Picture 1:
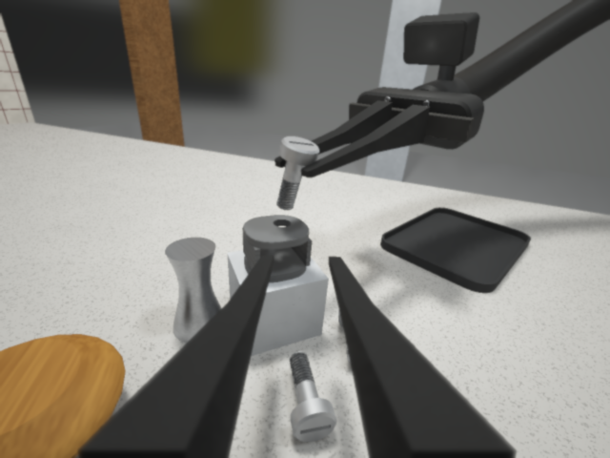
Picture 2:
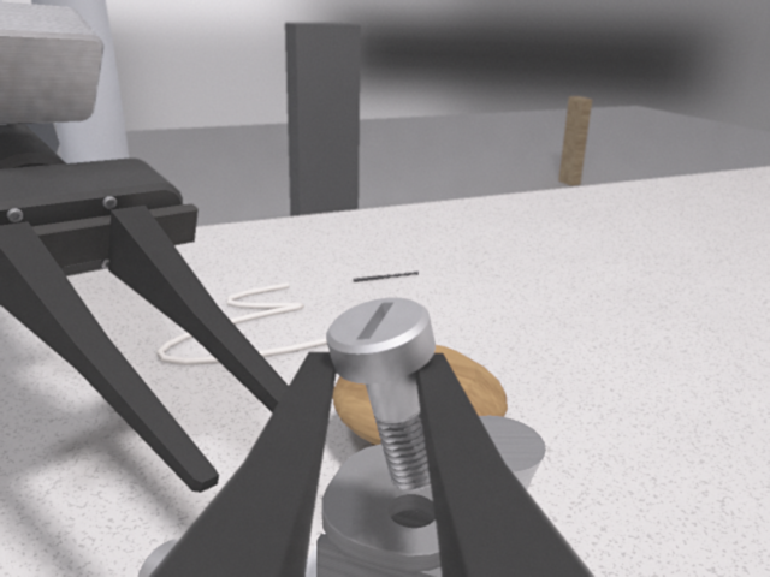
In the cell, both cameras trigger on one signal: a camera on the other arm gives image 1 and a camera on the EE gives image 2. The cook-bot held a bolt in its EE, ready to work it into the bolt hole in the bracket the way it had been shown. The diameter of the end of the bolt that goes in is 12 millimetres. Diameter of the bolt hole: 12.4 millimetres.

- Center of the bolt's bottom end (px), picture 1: (284, 205)
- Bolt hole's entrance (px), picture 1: (282, 223)
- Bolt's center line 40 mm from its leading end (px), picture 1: (299, 148)
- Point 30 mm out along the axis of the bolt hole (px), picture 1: (283, 179)
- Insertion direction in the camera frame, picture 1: [-0.07, 0.90, 0.44]
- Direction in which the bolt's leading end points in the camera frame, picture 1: [-0.26, 0.79, 0.55]
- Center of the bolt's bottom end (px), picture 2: (415, 475)
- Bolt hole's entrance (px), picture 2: (412, 510)
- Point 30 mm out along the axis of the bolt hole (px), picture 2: (418, 407)
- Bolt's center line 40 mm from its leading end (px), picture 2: (379, 332)
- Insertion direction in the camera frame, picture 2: [-0.03, 0.92, 0.39]
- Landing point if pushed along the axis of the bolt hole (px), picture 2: (413, 515)
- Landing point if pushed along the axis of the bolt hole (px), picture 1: (284, 222)
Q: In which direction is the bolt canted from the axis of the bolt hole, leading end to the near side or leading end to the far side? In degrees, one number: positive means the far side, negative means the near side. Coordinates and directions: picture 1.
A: 9
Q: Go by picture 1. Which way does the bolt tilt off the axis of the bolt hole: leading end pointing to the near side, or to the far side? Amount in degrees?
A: Far side, 9°
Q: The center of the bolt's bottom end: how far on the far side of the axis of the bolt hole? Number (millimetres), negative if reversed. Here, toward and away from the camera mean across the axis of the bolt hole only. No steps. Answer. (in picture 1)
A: 1
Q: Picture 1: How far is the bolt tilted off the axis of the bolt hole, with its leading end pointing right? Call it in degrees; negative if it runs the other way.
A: -11
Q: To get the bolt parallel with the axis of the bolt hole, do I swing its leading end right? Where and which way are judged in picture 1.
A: Yes
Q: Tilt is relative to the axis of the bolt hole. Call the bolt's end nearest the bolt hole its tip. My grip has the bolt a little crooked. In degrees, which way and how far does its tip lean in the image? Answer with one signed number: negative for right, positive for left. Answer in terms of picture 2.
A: -14°
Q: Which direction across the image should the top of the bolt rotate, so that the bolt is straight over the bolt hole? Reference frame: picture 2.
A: Right
